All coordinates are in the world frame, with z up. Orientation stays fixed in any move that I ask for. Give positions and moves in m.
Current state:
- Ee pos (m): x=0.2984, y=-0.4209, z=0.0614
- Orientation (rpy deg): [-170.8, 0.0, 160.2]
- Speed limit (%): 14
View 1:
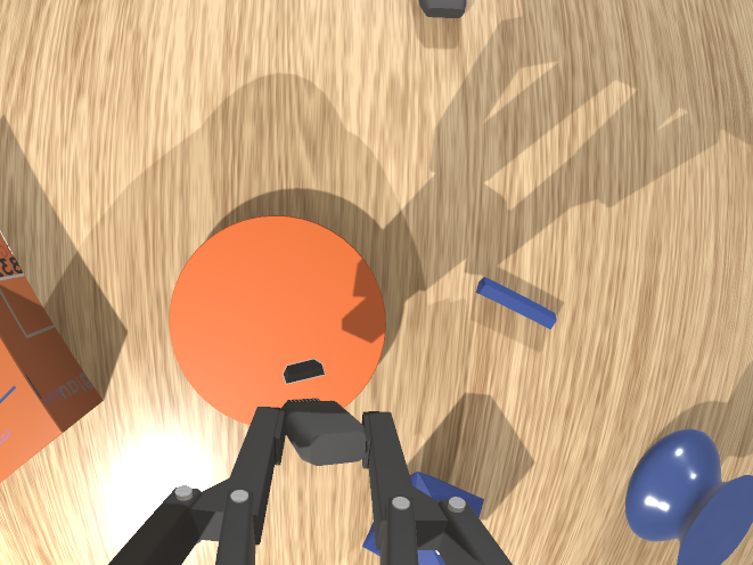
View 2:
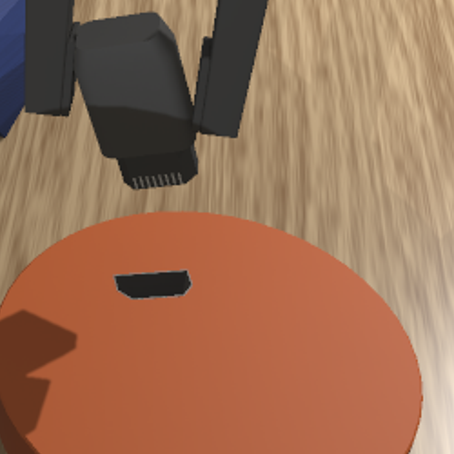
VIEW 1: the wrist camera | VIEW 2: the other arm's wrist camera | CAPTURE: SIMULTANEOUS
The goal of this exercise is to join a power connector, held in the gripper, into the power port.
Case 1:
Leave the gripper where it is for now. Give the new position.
x=0.2984, y=-0.4209, z=0.0614
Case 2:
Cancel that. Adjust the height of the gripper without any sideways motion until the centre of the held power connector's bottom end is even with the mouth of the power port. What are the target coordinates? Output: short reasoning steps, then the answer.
Now at x=0.2984, y=-0.4209, z=0.0614
Move by x=0.0000, y=0.0000, z=-0.0290
x: 0.2984 + 0.0000 = 0.2984
y: -0.4209 + 0.0000 = -0.4209
z: 0.0614 - 0.0290 = 0.0324
Final answer: x=0.2984, y=-0.4209, z=0.0324
